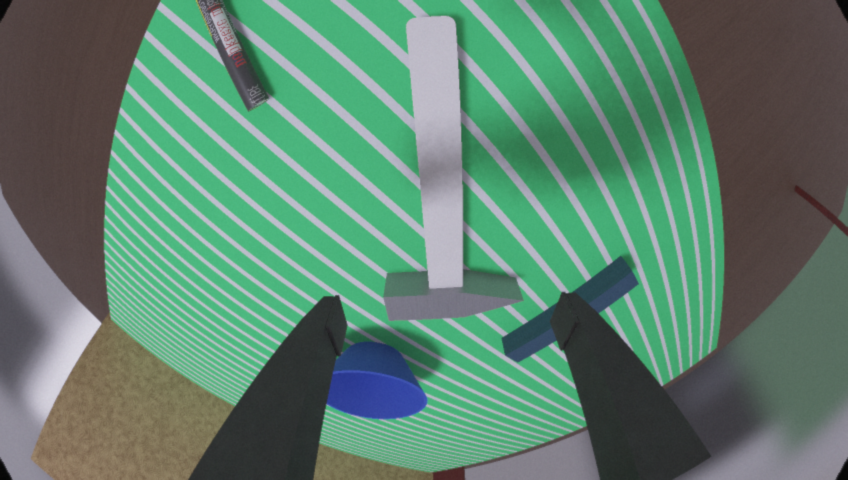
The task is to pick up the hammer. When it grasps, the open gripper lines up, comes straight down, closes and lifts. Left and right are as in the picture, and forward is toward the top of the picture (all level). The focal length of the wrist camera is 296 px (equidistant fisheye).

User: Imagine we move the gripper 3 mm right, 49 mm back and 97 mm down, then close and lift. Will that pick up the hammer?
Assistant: Yes
